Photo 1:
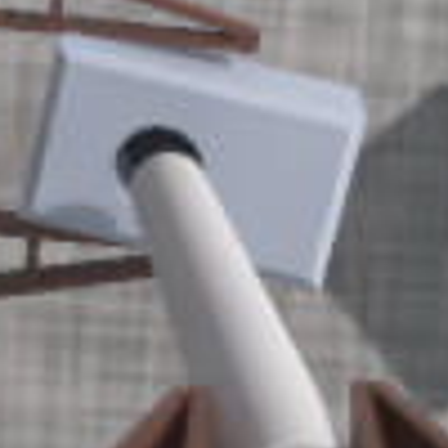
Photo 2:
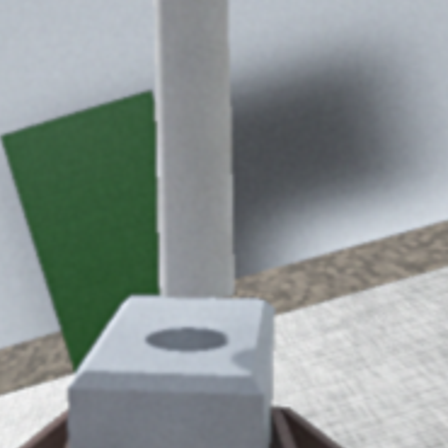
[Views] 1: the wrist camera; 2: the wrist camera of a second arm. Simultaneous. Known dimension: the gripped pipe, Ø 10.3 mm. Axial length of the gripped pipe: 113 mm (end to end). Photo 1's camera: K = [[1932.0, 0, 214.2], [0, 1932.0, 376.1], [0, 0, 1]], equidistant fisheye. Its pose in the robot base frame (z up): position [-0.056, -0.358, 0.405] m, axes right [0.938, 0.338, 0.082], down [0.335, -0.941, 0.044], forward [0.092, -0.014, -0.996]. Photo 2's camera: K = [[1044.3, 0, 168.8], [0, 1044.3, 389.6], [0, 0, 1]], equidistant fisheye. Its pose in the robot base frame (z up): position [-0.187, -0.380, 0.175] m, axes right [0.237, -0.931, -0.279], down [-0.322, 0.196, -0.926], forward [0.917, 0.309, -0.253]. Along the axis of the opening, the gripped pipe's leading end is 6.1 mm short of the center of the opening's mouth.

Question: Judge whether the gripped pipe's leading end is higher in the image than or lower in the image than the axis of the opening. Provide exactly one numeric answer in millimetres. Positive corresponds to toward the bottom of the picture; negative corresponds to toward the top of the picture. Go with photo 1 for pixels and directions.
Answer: 1.5
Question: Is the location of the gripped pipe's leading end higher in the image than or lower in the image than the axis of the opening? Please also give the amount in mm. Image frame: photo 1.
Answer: 1.5 mm lower
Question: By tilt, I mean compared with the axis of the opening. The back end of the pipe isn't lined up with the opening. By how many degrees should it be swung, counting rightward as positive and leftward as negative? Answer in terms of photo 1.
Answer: -7.4°
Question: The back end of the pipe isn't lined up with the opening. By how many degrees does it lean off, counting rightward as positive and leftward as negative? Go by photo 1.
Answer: +7.4°
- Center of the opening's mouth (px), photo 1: (158, 170)
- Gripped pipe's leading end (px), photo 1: (168, 191)
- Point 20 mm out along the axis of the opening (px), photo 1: (151, 202)
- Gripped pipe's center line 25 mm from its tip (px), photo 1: (187, 235)
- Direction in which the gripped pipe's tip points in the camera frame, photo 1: [-0.11, -0.31, 0.95]
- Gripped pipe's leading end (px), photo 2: (197, 294)
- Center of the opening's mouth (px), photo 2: (188, 339)
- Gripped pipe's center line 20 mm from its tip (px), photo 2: (194, 152)
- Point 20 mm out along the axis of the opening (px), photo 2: (187, 198)
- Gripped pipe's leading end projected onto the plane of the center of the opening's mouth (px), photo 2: (197, 335)
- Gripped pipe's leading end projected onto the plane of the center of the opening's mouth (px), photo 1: (170, 181)
